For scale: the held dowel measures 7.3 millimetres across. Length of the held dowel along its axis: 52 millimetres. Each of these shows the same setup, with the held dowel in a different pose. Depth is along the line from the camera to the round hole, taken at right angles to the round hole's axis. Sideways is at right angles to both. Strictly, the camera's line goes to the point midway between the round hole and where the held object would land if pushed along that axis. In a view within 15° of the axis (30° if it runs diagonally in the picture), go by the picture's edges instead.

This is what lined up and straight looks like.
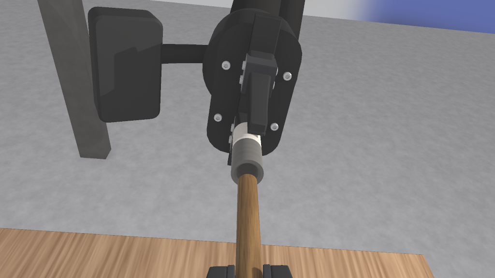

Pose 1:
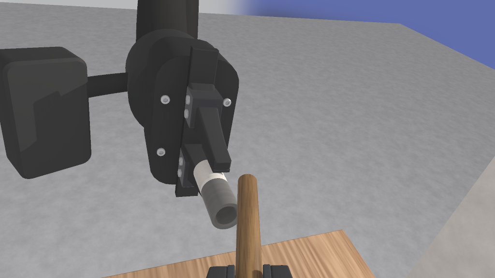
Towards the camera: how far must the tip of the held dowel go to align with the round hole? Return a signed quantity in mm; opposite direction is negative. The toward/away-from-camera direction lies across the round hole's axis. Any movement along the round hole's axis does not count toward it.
-12
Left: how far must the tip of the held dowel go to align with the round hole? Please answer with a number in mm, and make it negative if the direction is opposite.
13
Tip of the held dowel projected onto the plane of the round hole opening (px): (245, 179)
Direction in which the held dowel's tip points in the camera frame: [-0.01, -0.47, 0.88]
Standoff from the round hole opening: 2 mm

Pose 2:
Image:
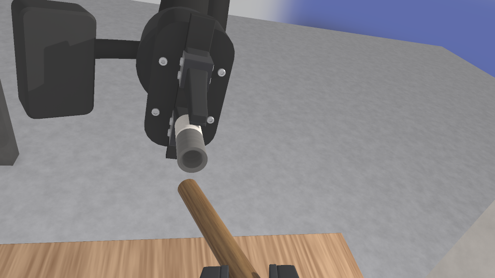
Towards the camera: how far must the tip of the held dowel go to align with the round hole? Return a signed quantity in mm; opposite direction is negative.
-3
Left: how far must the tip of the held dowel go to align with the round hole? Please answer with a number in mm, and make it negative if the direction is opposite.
-3
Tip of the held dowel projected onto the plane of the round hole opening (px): (183, 154)
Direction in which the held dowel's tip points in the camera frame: [-0.48, -0.44, 0.76]
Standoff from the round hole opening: 24 mm

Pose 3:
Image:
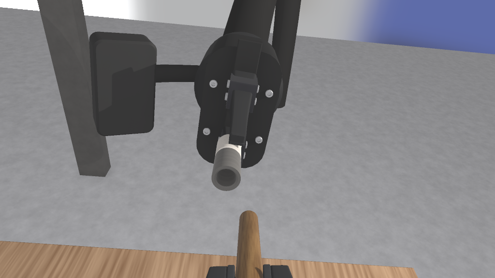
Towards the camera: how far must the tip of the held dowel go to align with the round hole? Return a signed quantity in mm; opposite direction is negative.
5
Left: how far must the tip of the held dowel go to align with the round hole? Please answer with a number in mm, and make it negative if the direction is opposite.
10
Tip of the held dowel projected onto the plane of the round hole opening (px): (248, 189)
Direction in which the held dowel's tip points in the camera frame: [0.00, -0.11, 0.99]
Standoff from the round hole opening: 21 mm

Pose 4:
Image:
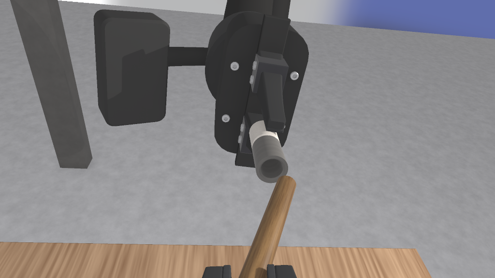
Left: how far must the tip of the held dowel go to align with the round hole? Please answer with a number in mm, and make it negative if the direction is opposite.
4
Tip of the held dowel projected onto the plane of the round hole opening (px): (281, 168)
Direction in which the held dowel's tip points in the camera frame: [0.30, -0.46, 0.84]
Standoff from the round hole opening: 11 mm

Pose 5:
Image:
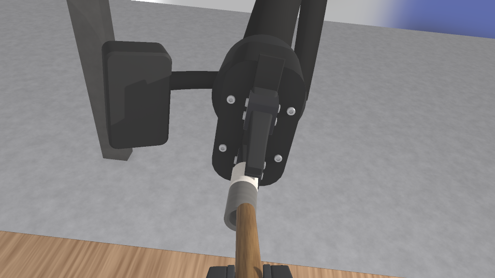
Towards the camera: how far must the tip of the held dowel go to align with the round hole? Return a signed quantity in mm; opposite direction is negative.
-6
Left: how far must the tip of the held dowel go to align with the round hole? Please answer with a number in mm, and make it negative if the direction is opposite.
2
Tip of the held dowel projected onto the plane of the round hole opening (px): (246, 208)
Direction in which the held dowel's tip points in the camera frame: [-0.02, -0.18, 0.98]
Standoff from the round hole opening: 2 mm

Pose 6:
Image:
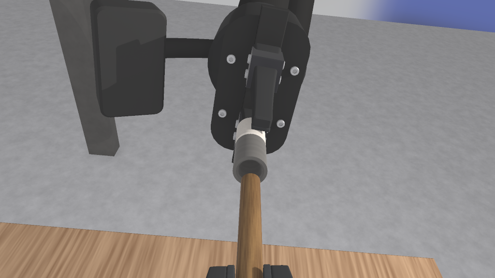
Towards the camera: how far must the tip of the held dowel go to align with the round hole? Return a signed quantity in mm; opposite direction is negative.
4
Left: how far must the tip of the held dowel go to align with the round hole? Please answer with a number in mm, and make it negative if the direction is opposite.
0
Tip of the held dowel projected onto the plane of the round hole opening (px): (250, 181)
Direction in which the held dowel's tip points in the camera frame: [0.01, -0.47, 0.88]
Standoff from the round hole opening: 0 mm

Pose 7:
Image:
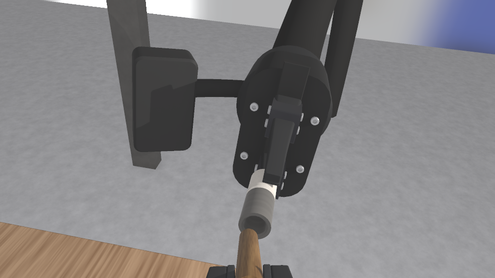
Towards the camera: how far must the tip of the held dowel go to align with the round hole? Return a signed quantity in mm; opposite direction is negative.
4
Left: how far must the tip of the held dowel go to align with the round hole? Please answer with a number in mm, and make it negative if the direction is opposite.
-1
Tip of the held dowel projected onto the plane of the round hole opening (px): (249, 233)
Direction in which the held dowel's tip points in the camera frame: [0.00, 0.06, 1.00]
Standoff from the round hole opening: 2 mm
